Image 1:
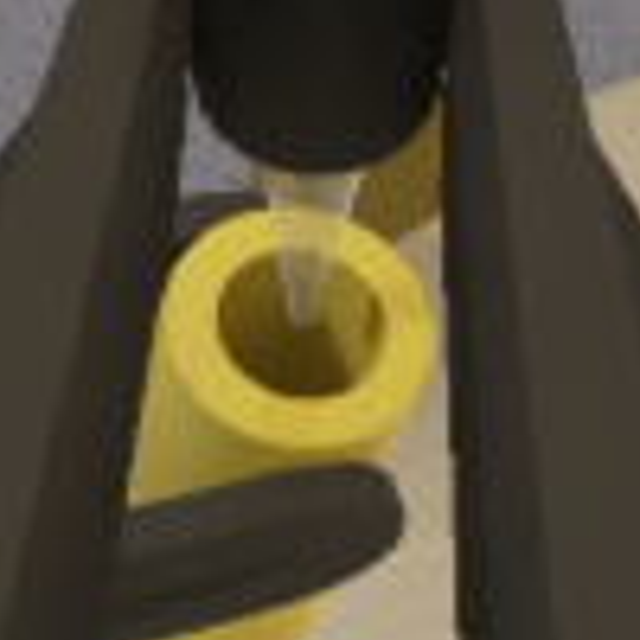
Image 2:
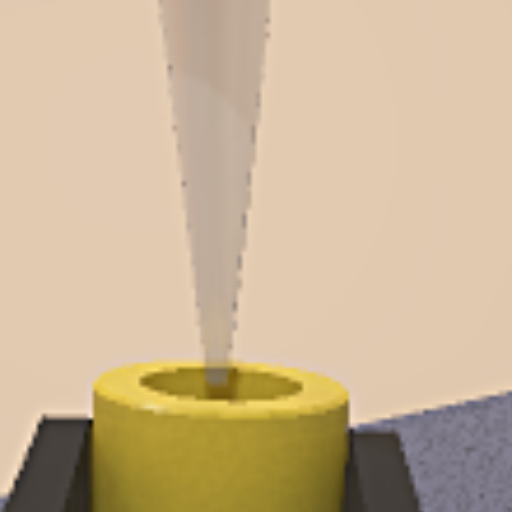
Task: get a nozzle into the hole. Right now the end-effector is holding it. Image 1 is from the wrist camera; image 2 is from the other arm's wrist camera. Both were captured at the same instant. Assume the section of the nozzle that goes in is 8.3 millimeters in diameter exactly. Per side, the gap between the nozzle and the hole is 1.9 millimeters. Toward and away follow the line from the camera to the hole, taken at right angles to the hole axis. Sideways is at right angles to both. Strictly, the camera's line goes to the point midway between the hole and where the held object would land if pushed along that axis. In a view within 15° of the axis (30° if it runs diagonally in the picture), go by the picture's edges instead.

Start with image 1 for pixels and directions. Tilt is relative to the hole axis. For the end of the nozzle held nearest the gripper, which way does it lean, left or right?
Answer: left
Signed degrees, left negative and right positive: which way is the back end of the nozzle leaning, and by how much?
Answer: -9°
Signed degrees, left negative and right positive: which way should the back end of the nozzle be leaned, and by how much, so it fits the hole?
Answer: +9°
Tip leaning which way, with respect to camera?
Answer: Away from the camera.
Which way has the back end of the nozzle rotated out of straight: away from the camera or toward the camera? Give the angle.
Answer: Toward the camera, 3°
